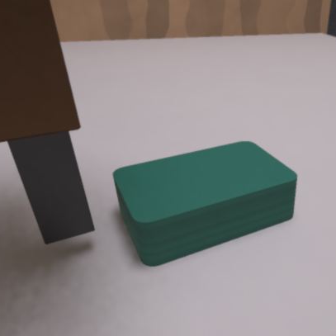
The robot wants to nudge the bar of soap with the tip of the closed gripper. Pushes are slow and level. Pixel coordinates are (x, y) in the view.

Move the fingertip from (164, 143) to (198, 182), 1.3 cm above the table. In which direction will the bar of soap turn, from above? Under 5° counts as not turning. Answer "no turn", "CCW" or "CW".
no turn
